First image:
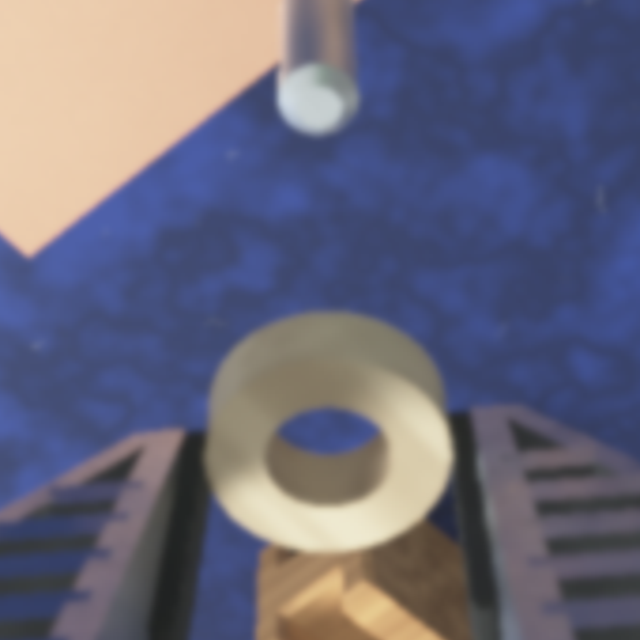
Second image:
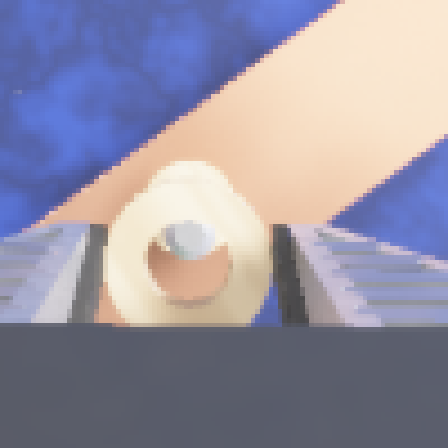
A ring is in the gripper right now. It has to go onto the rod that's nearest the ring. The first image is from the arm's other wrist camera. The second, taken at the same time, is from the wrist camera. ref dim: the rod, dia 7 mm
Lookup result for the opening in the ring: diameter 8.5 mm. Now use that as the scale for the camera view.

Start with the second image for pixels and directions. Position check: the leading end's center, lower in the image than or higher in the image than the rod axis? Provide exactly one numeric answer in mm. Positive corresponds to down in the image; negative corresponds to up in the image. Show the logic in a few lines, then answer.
Leading end at (188, 257), rod at (189, 235)
Gap along the axis ≈ 38.2 mm
Pushed straight on, it lands at (188, 222)
Its miss has a component of 12.8 px up in the image
Scale that way ≈ 7.45 px/mm
Offset = 12.8 / 7.45 = 1.7 mm
So: -1.7

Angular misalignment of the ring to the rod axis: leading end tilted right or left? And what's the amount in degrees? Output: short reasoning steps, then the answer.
Leading end at (188, 257)
10 mm back along its center line: (188, 270)
If it were straight, that would be at (188, 270)
The difference has a component of 0.0 px right
At about 10.78 px/mm, that's 0.0 / 10.78 = 0.0 mm
Its back end leans asin(0.0 / 10) = 0° that way
So: 0°
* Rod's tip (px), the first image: (318, 107)
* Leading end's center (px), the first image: (327, 405)
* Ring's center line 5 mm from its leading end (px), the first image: (328, 454)
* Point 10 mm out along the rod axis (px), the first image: (319, 168)
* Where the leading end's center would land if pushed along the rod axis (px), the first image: (323, 124)

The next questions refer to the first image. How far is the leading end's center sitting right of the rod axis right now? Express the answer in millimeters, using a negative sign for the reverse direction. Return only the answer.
0.3

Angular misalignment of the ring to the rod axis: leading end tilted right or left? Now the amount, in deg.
0°
